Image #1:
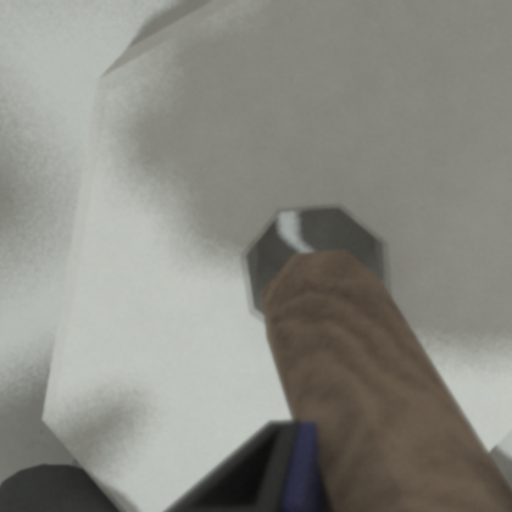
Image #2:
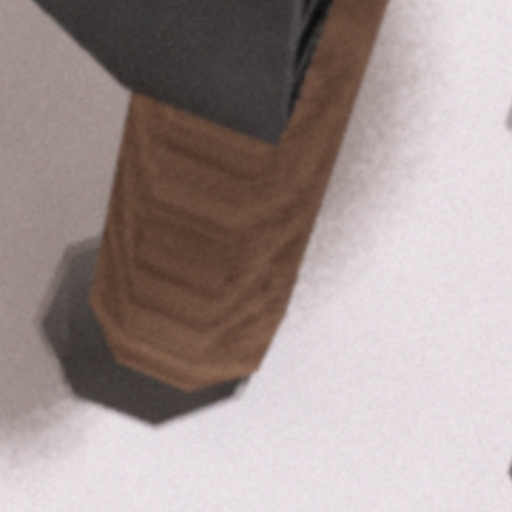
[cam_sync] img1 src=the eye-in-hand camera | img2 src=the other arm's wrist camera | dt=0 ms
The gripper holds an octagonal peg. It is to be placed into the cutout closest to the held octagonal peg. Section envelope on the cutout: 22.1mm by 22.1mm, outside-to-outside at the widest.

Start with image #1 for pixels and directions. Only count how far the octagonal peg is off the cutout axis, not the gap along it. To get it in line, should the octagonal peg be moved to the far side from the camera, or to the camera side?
To the camera side, 3.3 mm.
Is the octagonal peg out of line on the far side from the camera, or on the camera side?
On the far side from the camera, 3.3 mm.
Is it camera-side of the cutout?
No.
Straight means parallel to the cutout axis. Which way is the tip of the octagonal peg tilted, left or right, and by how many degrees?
Left, 9 degrees
